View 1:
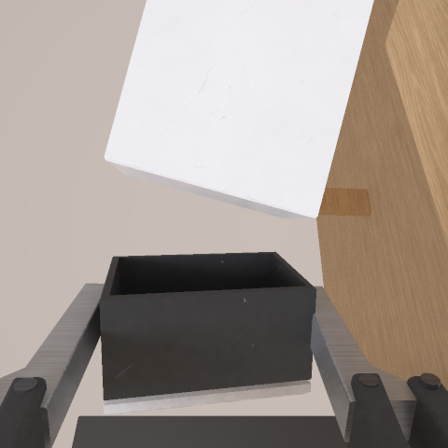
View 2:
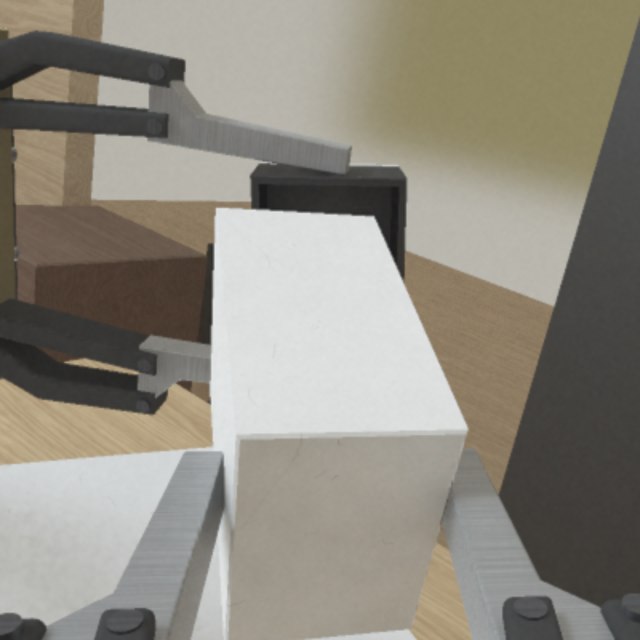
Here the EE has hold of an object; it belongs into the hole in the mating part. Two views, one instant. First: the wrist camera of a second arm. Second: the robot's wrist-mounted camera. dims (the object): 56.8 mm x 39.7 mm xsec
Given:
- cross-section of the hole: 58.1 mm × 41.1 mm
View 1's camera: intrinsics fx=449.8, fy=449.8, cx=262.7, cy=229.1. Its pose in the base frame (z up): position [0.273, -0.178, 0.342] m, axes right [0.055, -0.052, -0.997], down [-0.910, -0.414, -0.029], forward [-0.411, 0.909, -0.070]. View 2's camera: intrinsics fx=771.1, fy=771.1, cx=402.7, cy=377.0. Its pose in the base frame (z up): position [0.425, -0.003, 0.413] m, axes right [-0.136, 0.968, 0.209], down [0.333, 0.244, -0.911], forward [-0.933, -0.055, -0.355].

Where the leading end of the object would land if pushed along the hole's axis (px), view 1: [209, 281]
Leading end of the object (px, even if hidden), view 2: [287, 307]

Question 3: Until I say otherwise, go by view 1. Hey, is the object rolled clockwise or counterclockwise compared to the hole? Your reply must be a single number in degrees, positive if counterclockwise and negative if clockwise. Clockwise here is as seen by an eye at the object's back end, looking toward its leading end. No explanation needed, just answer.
-5.6

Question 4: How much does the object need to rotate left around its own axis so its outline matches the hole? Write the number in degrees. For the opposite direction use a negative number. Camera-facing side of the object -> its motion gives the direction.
-5.6

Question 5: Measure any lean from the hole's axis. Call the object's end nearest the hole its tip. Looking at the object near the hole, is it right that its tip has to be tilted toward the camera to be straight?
No

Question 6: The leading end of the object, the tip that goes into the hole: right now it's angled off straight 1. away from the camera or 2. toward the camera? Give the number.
2
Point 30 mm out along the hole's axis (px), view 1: [205, 181]

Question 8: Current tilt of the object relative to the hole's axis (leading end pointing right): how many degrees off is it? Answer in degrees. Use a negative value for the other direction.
-14.3

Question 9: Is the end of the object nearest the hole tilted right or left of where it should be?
left

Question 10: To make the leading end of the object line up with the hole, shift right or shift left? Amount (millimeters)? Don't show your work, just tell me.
Left, 1.5 mm

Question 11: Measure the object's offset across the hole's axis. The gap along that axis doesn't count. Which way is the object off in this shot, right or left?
It's off to the right.
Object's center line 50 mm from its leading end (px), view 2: [312, 426]
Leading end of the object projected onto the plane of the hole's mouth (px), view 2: [292, 281]
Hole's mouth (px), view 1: [205, 270]
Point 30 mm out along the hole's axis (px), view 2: [329, 310]
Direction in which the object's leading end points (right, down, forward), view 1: [-0.25, 0.97, -0.02]
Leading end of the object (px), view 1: [210, 194]

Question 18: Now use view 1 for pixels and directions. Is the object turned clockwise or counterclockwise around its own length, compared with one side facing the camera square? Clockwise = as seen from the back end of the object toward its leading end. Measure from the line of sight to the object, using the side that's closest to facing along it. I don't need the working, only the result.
Counterclockwise

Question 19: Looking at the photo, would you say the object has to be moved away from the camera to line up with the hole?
Yes

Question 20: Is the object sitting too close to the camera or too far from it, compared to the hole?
Too close
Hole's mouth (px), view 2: [329, 282]

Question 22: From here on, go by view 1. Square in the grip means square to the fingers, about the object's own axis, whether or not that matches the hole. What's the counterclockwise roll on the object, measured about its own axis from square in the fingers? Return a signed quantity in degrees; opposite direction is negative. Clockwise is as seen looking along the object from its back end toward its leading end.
-6.8
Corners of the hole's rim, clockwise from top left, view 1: [118, 257], [272, 253], [306, 285], [109, 295]
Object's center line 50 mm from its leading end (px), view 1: [252, 35]

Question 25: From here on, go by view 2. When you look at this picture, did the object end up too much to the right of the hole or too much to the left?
left
